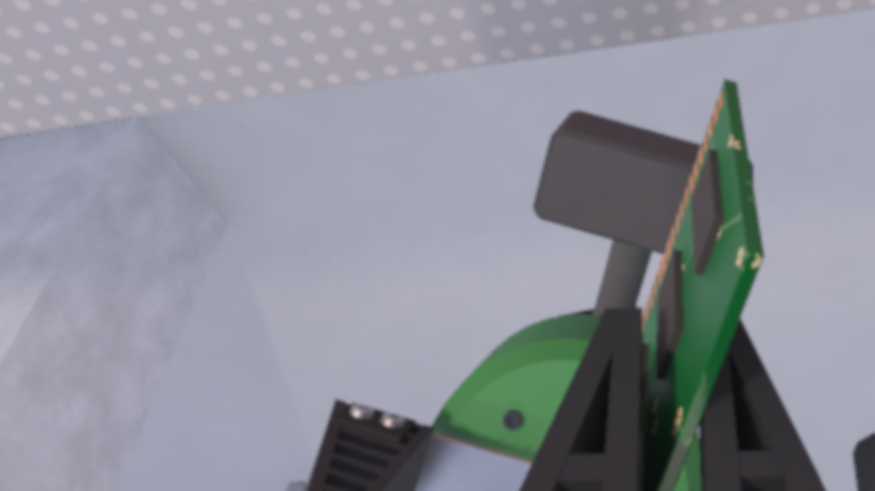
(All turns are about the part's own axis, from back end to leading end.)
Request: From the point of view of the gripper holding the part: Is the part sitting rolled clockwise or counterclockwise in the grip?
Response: clockwise
